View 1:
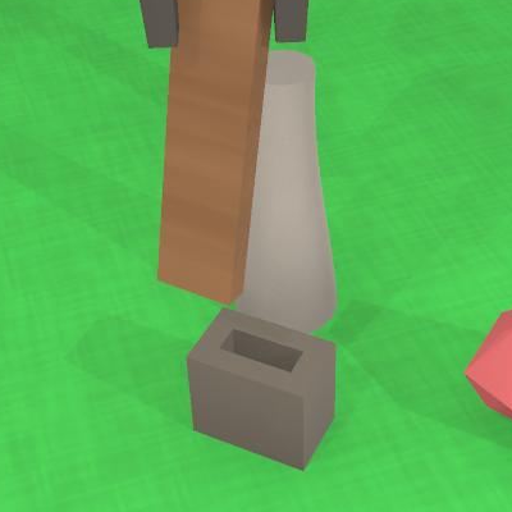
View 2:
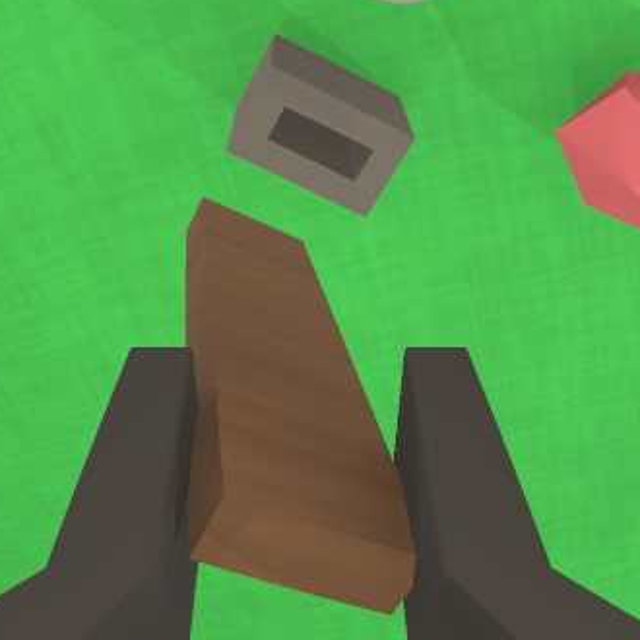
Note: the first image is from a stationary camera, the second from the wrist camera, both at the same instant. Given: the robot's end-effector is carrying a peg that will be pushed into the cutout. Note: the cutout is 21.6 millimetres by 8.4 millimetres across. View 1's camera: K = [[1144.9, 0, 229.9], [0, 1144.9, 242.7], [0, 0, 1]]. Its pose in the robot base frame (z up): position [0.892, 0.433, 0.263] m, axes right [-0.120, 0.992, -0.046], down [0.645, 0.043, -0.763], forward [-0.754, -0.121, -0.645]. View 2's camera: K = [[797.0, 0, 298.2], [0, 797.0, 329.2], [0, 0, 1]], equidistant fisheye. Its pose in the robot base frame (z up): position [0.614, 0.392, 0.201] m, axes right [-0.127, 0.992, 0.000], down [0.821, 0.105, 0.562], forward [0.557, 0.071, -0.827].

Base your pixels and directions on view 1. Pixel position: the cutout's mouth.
(261, 350)
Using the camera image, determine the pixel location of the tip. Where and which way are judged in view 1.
(199, 286)
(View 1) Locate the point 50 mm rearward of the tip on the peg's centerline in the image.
(214, 104)
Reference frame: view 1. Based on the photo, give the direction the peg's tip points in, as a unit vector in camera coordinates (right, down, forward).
[-0.08, 0.85, 0.52]
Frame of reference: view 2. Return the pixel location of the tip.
(244, 235)
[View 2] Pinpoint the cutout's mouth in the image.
(320, 144)
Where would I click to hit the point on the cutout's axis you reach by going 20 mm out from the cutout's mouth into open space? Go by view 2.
(323, 181)
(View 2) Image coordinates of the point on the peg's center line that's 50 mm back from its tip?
(270, 359)
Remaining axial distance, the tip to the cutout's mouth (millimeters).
30 mm
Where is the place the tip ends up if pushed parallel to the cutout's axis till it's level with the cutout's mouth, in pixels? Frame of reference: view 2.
(252, 172)
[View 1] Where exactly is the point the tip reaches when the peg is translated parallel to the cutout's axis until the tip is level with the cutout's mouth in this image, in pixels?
(207, 369)
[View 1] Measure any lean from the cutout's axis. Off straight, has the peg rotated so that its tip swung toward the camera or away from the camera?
Toward the camera
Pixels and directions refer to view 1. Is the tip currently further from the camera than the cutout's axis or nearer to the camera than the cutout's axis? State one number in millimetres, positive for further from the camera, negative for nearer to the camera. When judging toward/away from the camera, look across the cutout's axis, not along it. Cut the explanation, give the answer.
-6
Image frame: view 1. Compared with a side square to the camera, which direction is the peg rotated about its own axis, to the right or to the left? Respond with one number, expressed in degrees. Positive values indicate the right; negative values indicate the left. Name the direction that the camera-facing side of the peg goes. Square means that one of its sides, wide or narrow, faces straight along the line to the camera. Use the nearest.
-26
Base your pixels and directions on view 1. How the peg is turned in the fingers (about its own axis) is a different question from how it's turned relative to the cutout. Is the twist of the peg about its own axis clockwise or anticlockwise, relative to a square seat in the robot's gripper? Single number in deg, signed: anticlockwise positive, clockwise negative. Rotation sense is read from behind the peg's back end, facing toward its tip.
-27
